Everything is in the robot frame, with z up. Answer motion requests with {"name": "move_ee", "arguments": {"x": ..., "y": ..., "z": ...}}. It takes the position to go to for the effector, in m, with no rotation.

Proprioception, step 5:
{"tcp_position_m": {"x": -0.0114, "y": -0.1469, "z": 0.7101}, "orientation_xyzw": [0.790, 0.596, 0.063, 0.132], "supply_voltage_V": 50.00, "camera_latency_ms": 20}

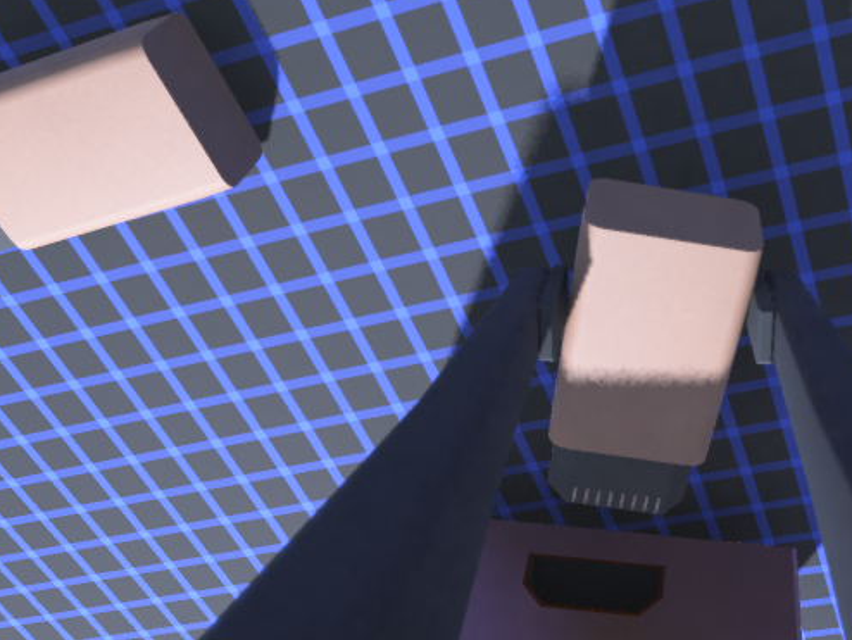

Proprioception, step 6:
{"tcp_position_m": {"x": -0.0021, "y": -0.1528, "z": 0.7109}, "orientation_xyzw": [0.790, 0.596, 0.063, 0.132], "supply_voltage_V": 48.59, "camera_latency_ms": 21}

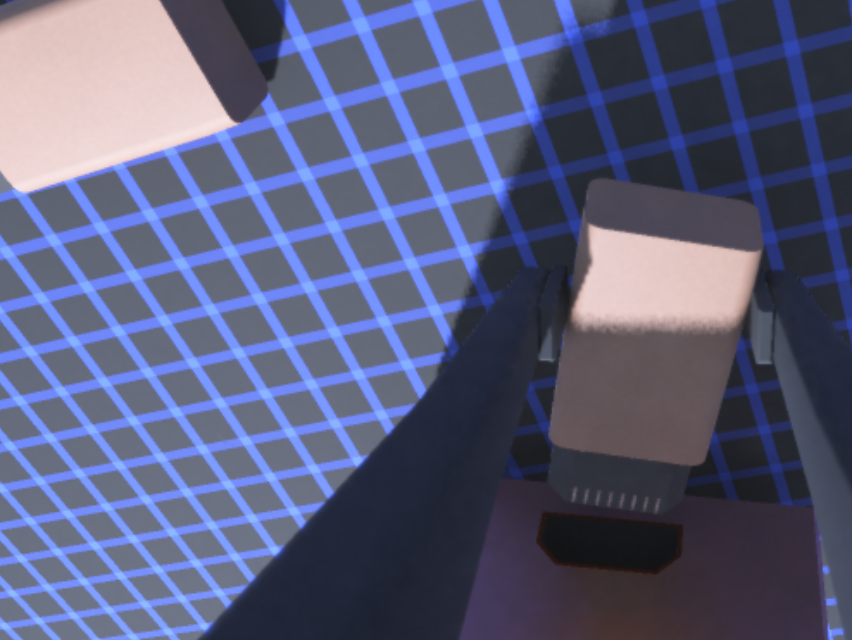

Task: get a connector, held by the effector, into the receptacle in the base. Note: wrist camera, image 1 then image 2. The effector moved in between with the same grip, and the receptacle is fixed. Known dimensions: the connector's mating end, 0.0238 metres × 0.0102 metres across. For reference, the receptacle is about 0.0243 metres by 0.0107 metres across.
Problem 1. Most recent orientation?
[0.790, 0.596, 0.063, 0.132]

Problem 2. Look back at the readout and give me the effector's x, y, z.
{"x": -0.0021, "y": -0.1528, "z": 0.7109}

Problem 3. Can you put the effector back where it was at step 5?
{"name": "move_ee", "arguments": {"x": -0.0114, "y": -0.1469, "z": 0.7101}}

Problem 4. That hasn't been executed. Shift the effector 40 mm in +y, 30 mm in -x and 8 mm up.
{"name": "move_ee", "arguments": {"x": -0.0321, "y": -0.1128, "z": 0.7189}}
